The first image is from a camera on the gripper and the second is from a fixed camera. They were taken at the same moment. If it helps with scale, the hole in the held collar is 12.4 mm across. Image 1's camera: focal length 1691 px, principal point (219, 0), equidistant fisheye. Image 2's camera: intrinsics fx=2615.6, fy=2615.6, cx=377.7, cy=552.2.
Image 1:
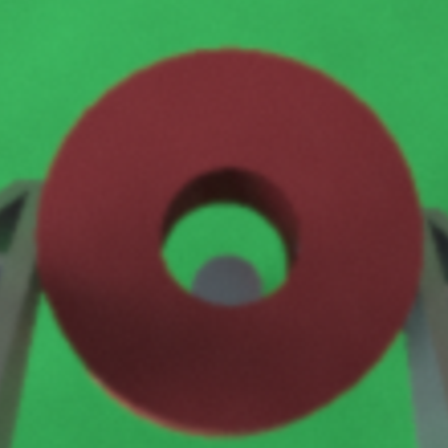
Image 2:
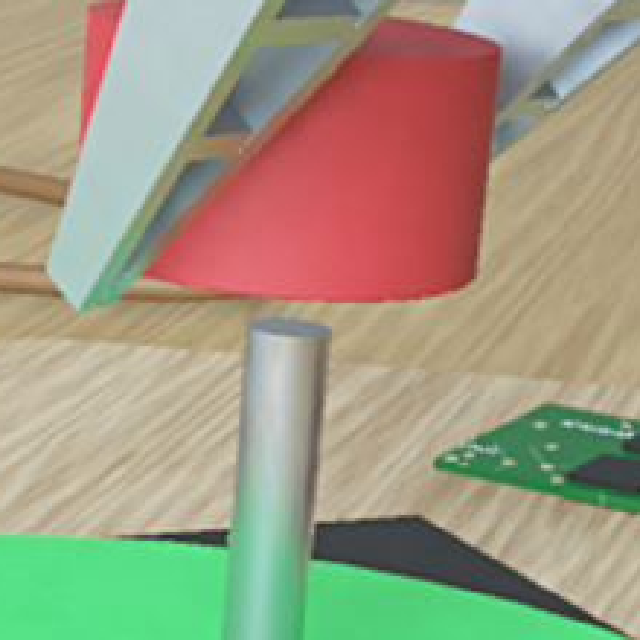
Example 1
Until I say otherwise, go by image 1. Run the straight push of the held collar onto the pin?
Yes. It's lined up and straight, so push it straight on.
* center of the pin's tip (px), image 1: (227, 289)
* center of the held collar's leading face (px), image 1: (224, 265)
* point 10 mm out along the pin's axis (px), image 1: (230, 276)
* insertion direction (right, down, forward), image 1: [-0.03, 0.29, 0.96]
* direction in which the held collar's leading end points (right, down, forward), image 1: [-0.03, 0.29, 0.96]
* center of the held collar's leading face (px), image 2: (275, 256)
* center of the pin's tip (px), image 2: (289, 327)
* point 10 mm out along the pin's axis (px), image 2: (299, 212)
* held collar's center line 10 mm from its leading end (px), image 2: (285, 140)
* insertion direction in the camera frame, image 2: [-0.10, 0.95, 0.30]
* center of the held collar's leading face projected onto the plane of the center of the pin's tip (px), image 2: (269, 324)
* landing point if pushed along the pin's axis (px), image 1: (222, 273)
